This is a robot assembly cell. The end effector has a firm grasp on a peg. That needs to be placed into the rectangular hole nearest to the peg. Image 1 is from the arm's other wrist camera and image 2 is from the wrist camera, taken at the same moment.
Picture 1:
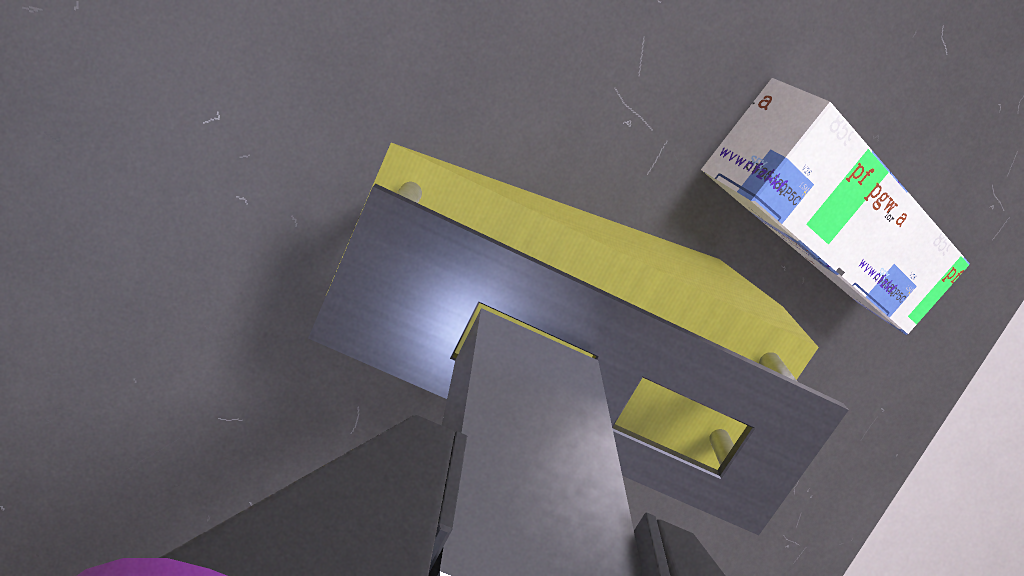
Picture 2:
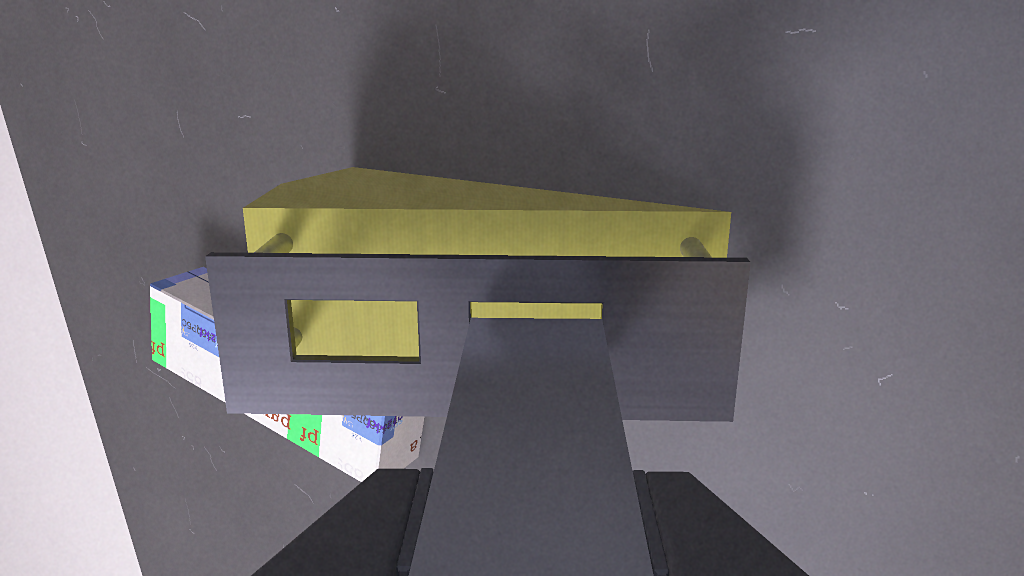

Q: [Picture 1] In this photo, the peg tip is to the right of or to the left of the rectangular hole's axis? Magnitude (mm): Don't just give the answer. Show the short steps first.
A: Tip at (526,357), rectangular hole at (524,357)
Gap along the axis ≈ 2.6 mm
Pushed straight in, it lands at (526,352)
Its miss has a component of 2.4 px to the right
Scale that way ≈ 5.0 px/mm
Offset = 2.4 / 5.0 = 0.5 mm
So: 0.5 mm right
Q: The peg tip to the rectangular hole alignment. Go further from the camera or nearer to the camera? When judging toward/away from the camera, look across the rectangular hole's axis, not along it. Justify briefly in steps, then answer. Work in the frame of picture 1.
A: Picture 1: tip at (526,357), rectangular hole at (524,357)
Picture 2: tip at (536,345), rectangular hole at (535,334)
Let g be the gap along the axis, d the offset away from picture 1's camera, and s the offset to the right in picture 1
s ≈ 0.5 mm
In picture 1 it looks 0.1 mm out along the axis: 0.42 g + 0.91 d = 0.1
In picture 2 it looks 2.1 mm out along the axis: 0.39 g - 0.84 d + 0.39 s = 2.1
Solving: g = 2.6 mm, d = -1.1 mm
So: Further
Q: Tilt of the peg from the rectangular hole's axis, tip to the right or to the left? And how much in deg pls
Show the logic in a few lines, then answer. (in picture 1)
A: Tip at (526,357)
50 mm back along its center line: (526,514)
If it were straight, that would be at (524,513)
The difference has a component of 1.8 px to the right
At about 7.43 px/mm, that's 1.8 / 7.43 = 0.2 mm
Its back end leans asin(0.2 / 50) = 0° that way
So: 0°
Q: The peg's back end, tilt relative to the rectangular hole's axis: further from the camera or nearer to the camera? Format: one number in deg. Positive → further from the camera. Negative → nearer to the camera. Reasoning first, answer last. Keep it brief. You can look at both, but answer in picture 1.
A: Tip at (526,357)
50 mm back along its center line: (526,514)
If it were straight, that would be at (524,513)
The difference has a component of 0.6 px further from the camera
At about 6.27 px/mm, that's 0.6 / 6.27 = 0.1 mm
Its back end leans asin(0.1 / 50) = 0° that way
So: 0
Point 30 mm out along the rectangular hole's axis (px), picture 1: (522,434)
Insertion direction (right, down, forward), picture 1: [0.02, -0.33, 0.94]
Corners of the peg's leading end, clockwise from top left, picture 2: (477,321), (595,322), (593,368), (478,367)
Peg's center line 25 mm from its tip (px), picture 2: (534,406)
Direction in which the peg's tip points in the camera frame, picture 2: [0.04, -0.33, 0.94]
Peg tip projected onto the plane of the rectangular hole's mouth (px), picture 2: (536,339)
